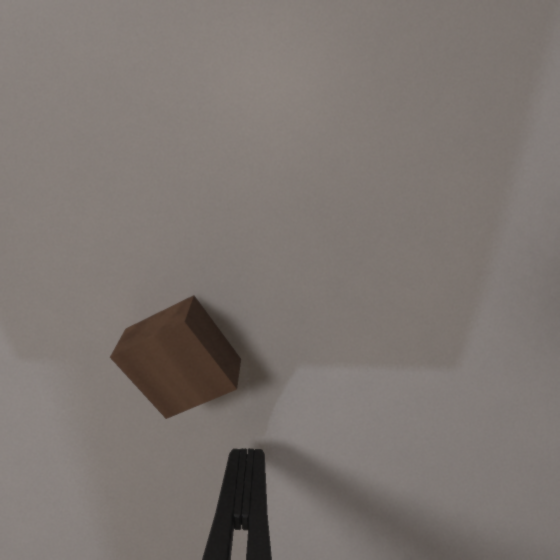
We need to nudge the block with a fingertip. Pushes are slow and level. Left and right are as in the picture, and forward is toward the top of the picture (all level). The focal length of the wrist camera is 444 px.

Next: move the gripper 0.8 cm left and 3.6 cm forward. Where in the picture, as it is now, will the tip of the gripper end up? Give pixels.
(210, 351)

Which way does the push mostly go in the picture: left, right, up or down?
up

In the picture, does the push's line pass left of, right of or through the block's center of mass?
Right of it

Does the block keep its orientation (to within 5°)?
No.

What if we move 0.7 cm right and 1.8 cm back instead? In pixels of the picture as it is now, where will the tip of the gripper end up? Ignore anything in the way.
(273, 495)

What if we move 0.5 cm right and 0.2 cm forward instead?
(266, 450)
